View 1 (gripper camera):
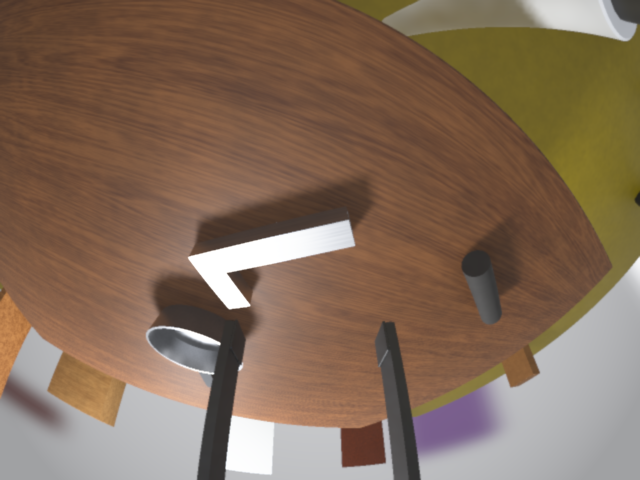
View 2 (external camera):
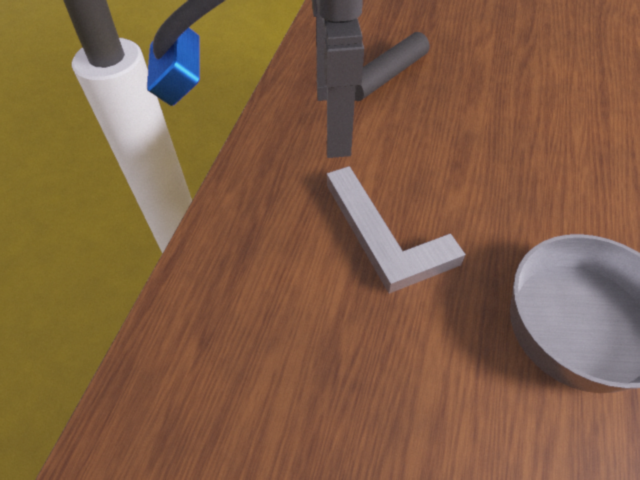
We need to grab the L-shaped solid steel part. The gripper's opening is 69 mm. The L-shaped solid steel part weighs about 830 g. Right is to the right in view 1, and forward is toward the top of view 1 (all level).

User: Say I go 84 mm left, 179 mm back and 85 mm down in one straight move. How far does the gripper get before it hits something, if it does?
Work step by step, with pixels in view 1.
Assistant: Path of the gripper's tip: (309, 332) to (248, 342)
Height above the table: 114 mm to 28 mm
After 188 mm, a finger hits the pan at (222, 344).
Answer: About 188 mm
